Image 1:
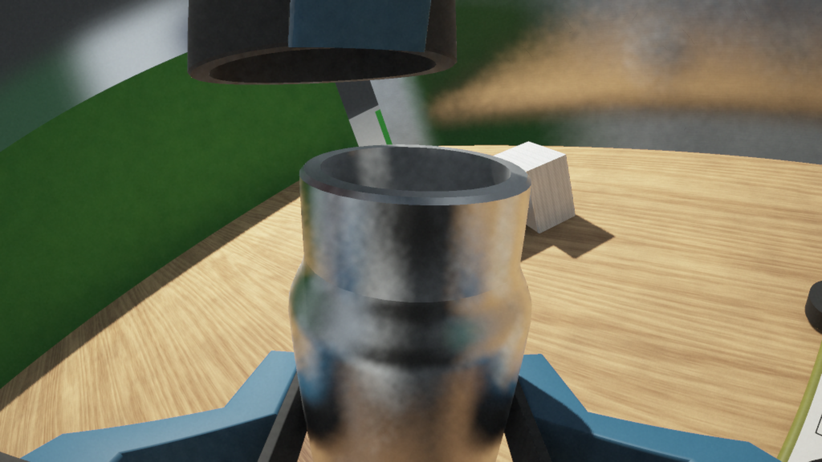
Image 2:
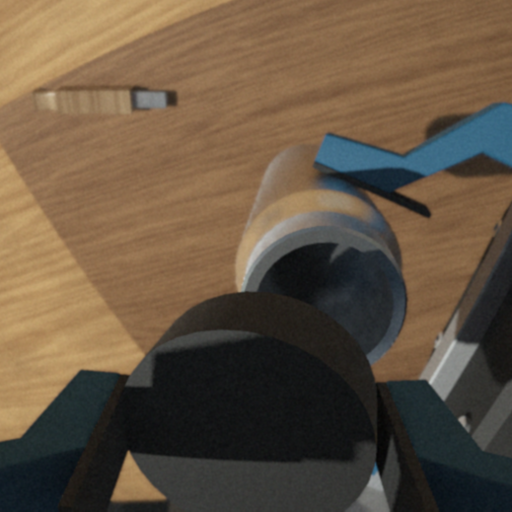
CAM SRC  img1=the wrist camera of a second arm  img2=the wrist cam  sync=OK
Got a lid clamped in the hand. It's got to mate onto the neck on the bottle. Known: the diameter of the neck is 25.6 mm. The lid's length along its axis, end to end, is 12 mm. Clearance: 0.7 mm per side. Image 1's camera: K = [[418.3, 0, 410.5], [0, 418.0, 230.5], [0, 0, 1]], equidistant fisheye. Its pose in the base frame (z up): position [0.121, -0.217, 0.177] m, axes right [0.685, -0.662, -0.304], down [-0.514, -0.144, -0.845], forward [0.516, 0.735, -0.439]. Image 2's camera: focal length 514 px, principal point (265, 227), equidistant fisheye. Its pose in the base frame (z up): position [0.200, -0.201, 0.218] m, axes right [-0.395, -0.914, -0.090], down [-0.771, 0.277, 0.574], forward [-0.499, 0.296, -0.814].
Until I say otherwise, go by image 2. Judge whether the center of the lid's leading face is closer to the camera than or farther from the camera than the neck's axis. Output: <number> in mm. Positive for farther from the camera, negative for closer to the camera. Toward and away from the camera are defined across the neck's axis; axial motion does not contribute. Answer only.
8.7
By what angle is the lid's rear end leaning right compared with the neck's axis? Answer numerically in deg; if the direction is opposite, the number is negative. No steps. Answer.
-8
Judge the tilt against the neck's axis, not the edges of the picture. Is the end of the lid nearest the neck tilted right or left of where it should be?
right
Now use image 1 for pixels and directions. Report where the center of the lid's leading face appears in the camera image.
(322, 69)
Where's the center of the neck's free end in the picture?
(415, 164)
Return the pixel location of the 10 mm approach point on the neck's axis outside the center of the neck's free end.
(419, 73)
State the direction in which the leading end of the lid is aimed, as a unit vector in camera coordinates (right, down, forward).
[0.02, 0.97, 0.25]
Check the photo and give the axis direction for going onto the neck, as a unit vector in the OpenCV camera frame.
[-0.04, 0.93, 0.37]
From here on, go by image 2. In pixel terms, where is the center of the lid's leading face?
(261, 396)
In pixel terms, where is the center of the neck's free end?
(324, 309)
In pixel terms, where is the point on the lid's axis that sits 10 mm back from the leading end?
(244, 439)
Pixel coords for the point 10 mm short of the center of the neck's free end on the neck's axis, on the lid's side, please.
(328, 339)
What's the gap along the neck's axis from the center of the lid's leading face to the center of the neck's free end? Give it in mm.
10.4 mm
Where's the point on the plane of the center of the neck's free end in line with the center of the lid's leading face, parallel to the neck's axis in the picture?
(265, 360)
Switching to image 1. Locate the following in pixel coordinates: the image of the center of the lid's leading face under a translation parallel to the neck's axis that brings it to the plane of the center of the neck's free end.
(322, 153)
